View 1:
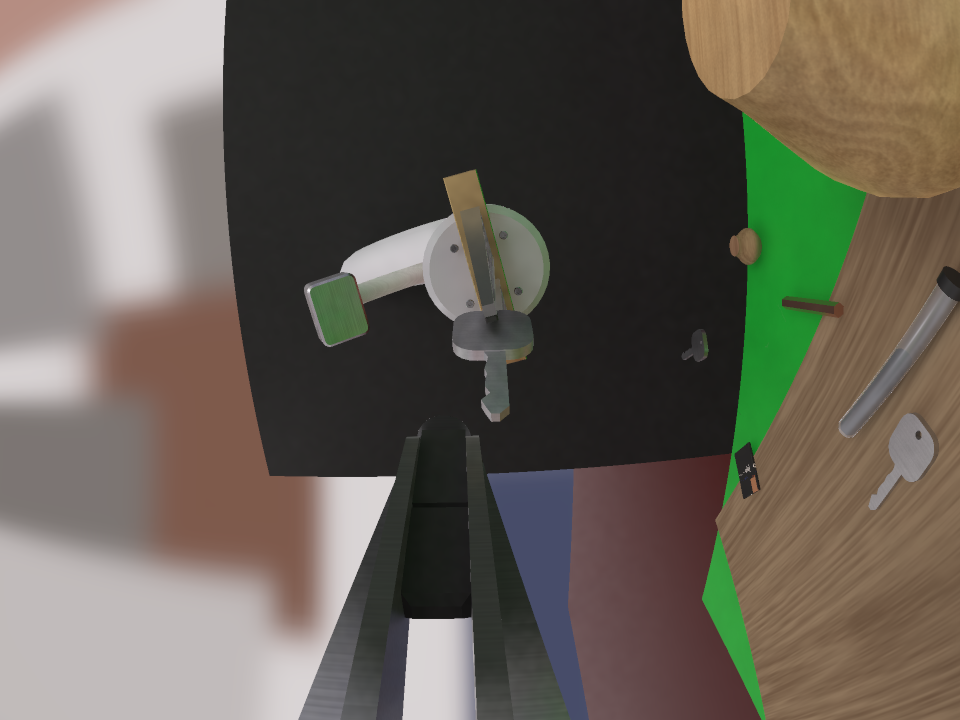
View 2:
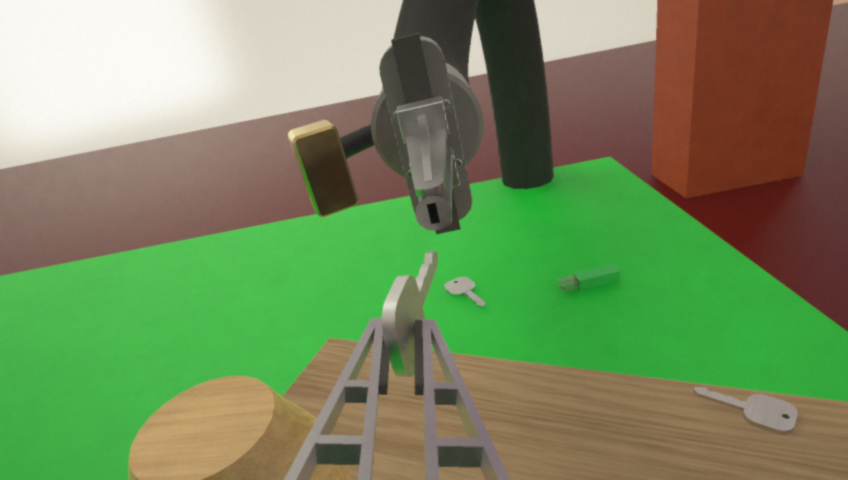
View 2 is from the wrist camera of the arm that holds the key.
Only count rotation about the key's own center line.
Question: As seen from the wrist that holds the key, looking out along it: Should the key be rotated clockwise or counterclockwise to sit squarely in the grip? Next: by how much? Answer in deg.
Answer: 13.7 deg clockwise

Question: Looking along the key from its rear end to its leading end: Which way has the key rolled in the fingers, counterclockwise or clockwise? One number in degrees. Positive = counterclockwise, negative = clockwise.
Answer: 13.7

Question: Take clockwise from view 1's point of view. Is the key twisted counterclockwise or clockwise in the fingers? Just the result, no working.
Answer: Clockwise
